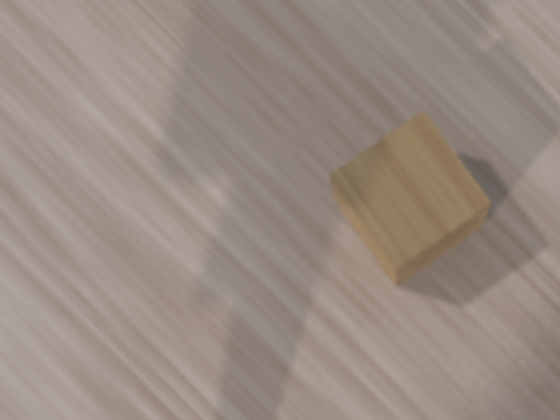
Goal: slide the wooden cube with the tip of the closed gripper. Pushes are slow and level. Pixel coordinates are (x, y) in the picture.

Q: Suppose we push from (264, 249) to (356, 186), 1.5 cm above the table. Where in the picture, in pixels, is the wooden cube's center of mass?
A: (409, 202)

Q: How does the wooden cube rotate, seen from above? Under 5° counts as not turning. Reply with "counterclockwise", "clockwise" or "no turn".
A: clockwise
